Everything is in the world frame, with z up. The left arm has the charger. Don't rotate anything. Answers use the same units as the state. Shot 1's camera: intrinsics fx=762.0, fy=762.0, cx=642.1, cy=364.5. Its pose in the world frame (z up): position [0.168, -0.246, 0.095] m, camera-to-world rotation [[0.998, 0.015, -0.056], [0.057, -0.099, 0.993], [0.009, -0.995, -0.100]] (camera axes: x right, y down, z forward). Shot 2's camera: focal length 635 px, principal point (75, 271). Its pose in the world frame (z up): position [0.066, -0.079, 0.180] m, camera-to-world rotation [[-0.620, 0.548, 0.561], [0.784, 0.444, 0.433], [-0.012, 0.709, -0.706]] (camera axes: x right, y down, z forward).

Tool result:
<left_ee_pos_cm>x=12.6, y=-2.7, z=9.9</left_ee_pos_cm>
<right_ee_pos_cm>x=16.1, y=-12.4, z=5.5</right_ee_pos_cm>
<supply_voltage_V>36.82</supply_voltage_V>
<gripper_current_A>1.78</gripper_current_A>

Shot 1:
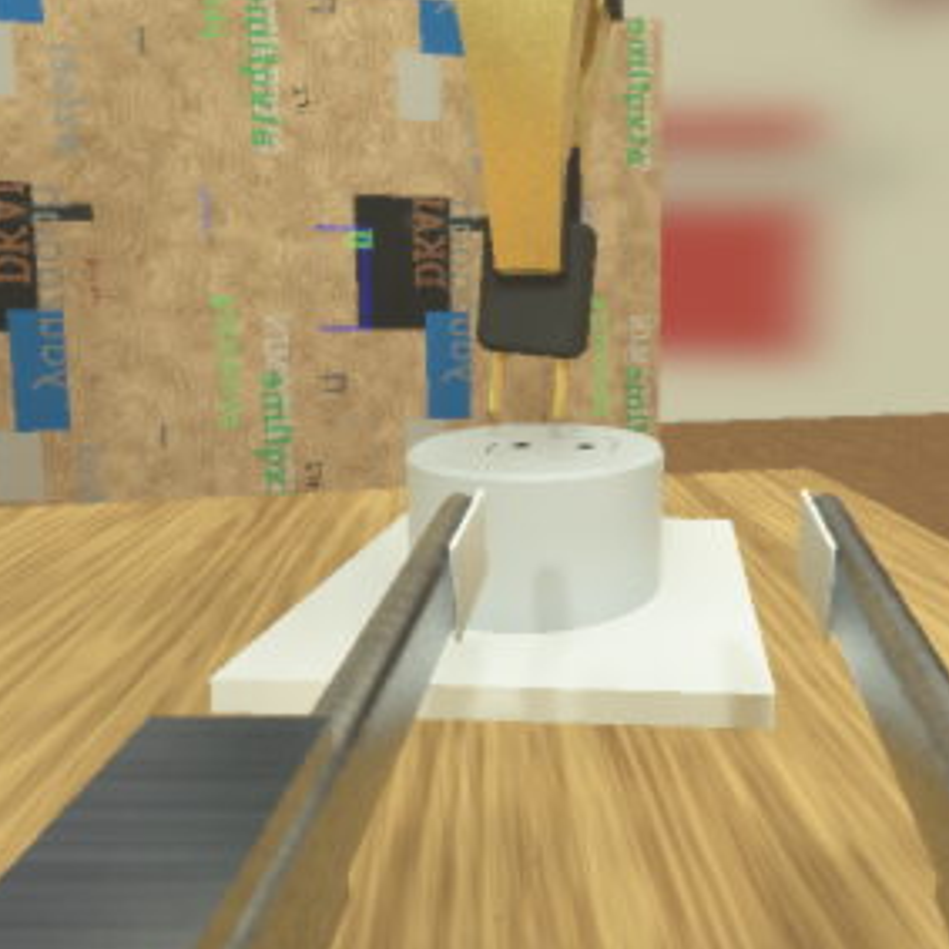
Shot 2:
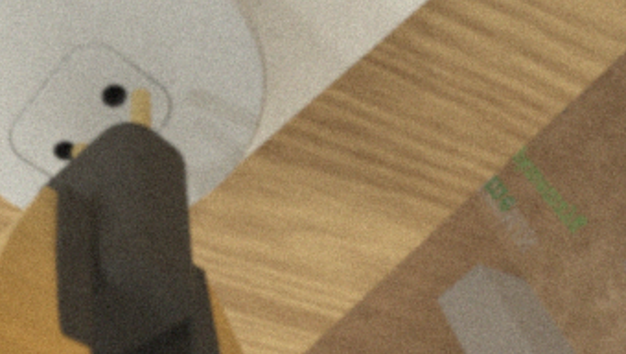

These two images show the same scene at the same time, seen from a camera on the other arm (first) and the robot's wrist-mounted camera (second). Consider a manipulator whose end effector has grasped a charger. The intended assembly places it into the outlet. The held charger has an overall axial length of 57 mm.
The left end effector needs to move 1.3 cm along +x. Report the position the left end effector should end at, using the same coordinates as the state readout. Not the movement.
x=13.9, y=-2.7, z=9.9
